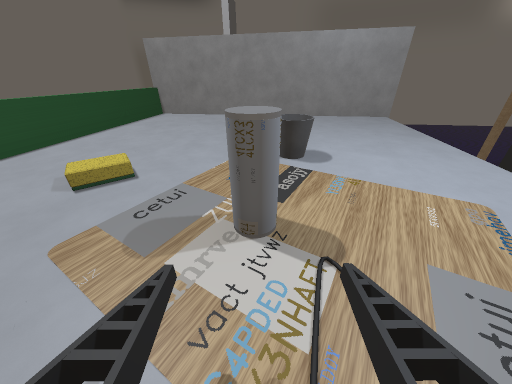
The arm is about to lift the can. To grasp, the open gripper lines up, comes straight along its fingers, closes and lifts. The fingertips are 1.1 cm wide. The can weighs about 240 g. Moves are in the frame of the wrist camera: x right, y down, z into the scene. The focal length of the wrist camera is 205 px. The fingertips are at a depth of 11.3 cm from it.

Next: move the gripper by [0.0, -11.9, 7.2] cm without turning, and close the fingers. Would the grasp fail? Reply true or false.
false

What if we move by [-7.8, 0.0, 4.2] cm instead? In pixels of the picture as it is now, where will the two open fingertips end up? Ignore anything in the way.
[93, 249] and [215, 248]

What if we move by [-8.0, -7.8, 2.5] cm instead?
[70, 141] and [206, 139]

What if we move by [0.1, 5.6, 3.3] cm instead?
[194, 330] and [323, 330]

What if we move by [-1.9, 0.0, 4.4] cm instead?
[173, 249] and [293, 248]

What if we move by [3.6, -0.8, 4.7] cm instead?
[244, 237] and [363, 236]

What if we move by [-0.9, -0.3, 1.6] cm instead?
[170, 256] and [315, 255]

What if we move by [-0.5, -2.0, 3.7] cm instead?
[188, 224] and [313, 223]
